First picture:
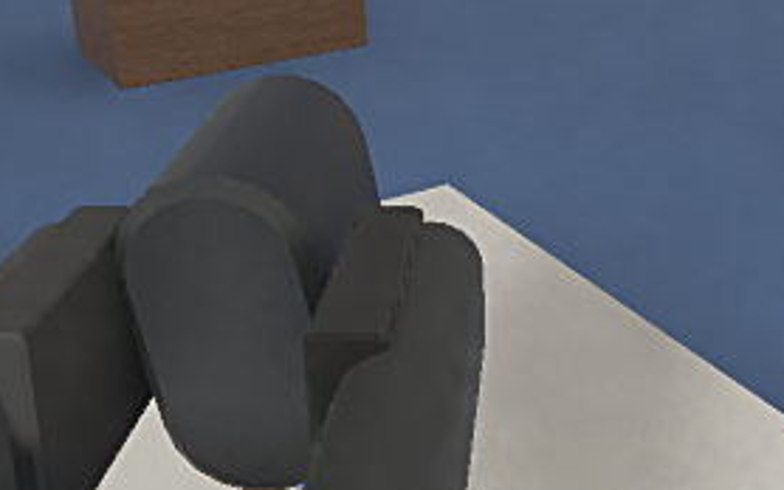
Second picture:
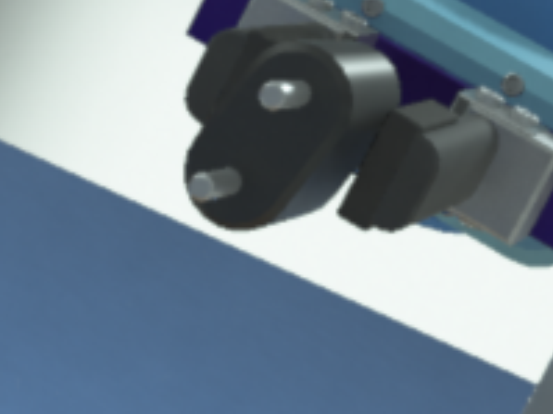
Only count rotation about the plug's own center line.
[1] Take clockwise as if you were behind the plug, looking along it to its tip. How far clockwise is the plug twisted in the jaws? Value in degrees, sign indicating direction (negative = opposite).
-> -10

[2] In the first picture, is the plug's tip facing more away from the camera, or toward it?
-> Away
